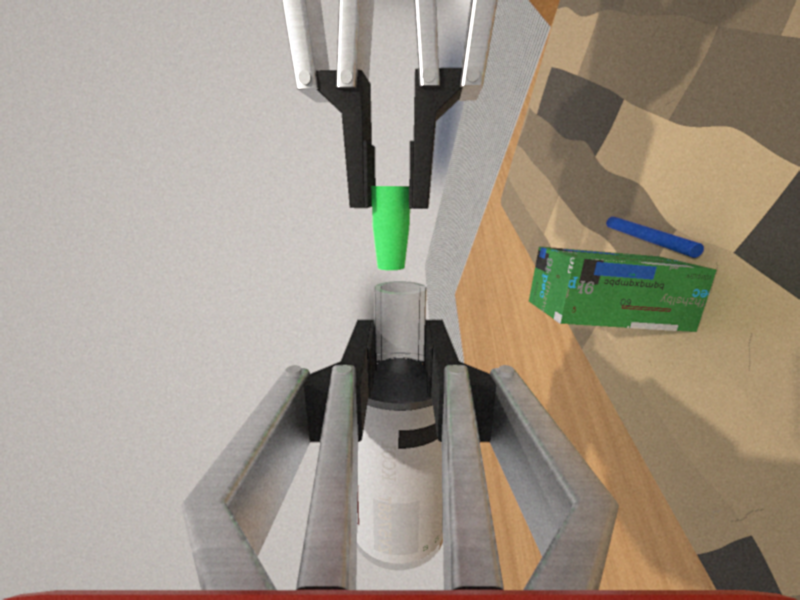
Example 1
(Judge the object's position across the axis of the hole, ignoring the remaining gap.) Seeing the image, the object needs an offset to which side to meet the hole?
The right

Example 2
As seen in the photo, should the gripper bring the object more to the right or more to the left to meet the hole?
It should bring it more to the right.

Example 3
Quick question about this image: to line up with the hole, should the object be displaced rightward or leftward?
It should be displaced rightward.

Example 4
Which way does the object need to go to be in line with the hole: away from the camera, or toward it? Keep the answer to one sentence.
It needs to go toward the camera.
